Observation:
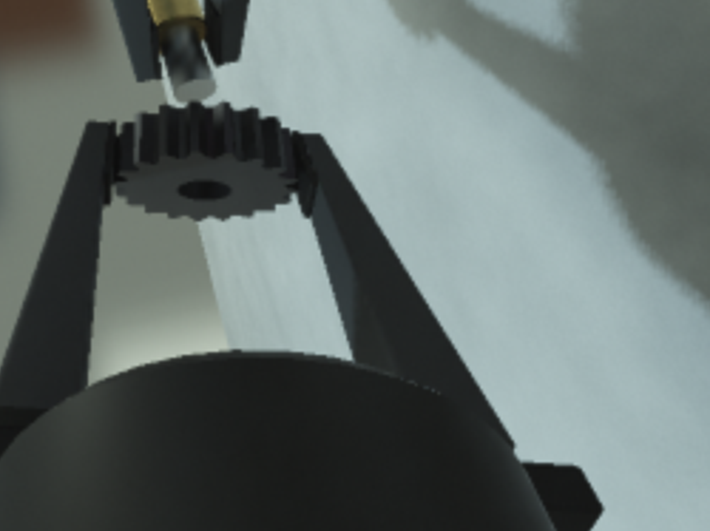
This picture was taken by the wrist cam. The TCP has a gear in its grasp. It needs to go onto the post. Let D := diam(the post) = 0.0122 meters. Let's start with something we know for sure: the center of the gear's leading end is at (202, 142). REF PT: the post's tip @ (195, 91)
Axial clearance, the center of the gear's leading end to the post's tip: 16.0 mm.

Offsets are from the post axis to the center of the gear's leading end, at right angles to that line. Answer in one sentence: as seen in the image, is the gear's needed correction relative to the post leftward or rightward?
Its needed correction is rightward.

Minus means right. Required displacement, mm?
-2.3 mm

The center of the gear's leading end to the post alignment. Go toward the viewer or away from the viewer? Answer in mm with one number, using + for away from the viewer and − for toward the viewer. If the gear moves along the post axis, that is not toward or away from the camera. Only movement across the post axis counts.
1.6

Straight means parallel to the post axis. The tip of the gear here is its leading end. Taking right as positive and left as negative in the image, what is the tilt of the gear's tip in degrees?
14.0°
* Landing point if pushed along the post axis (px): (186, 91)
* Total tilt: 14.0°
